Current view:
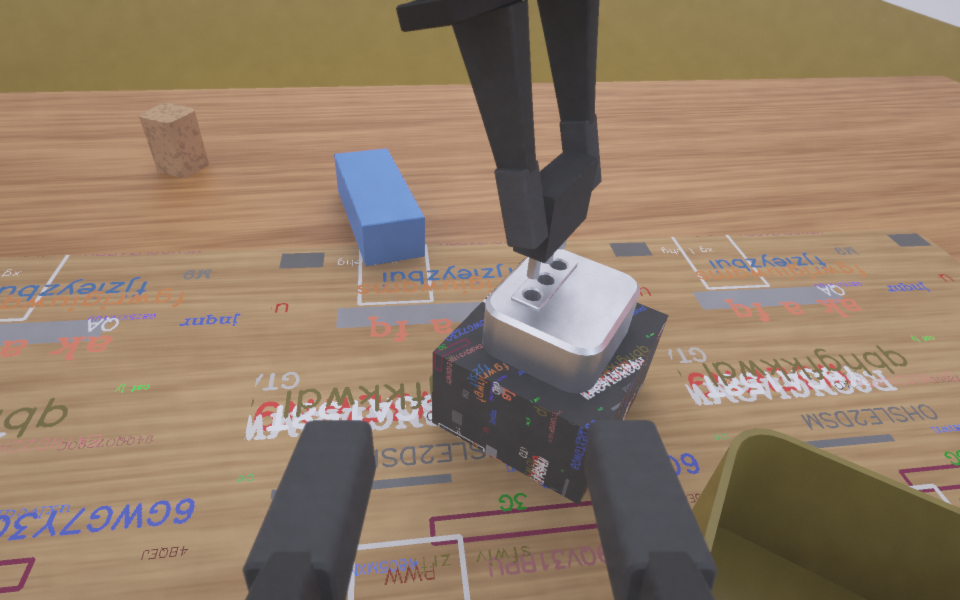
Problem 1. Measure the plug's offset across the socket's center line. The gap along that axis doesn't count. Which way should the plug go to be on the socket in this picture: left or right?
right
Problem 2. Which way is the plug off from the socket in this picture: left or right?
left
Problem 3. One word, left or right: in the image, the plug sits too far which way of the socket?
left
